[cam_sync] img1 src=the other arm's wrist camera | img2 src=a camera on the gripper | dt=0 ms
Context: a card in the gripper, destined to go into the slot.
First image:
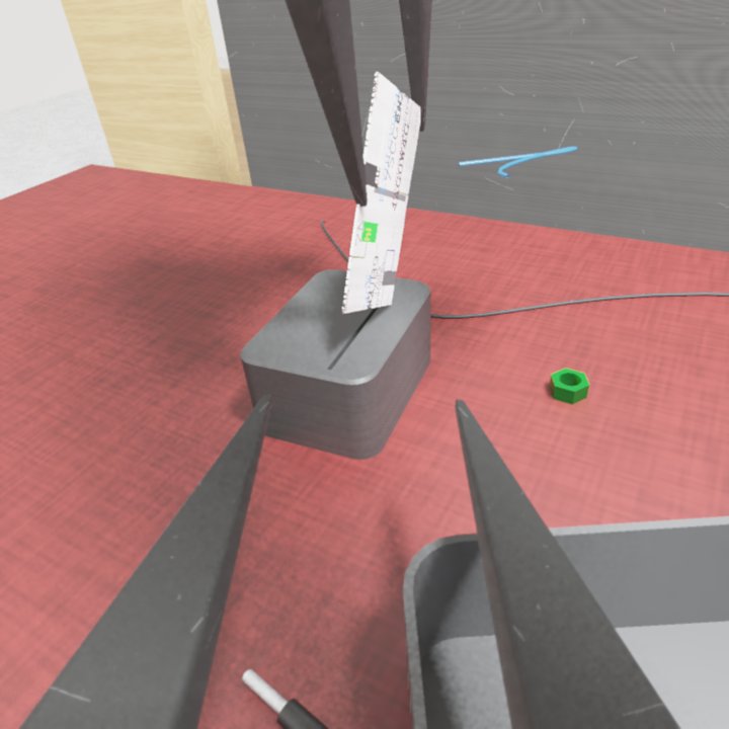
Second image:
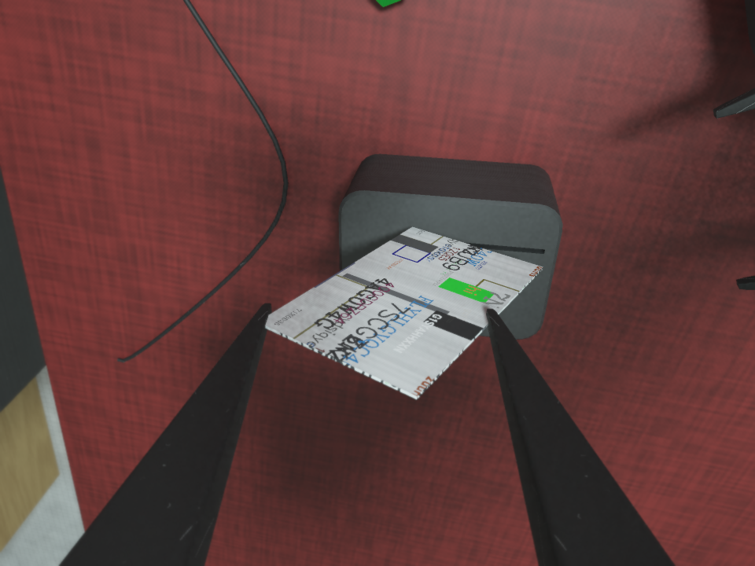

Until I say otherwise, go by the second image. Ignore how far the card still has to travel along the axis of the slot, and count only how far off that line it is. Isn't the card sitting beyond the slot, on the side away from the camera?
No

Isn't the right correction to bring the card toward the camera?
No

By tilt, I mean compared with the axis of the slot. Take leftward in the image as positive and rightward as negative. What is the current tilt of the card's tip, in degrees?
-26°

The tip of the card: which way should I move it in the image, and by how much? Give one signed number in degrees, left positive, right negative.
26°

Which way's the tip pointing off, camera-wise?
Away from the camera.

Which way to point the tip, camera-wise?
Toward the camera.
